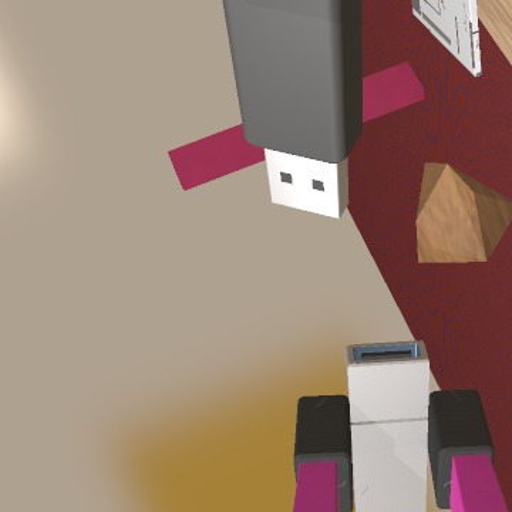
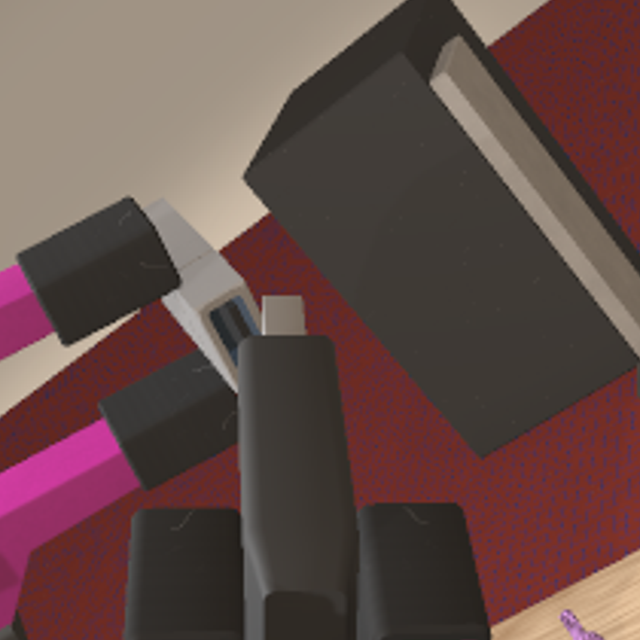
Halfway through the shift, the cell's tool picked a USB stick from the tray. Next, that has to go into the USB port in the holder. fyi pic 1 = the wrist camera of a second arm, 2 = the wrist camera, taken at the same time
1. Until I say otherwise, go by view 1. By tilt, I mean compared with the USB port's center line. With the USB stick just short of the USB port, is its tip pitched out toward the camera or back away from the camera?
Back away from the camera
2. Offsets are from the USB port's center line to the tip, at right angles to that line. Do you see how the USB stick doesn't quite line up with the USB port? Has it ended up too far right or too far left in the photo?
It's ended up too far left.
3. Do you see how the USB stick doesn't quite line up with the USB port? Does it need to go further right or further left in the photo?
It needs to go further right.
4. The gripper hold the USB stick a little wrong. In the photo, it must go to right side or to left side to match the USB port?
Right side
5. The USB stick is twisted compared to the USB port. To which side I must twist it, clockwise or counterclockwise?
Counterclockwise
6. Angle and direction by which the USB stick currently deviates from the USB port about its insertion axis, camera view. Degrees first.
24.1° clockwise
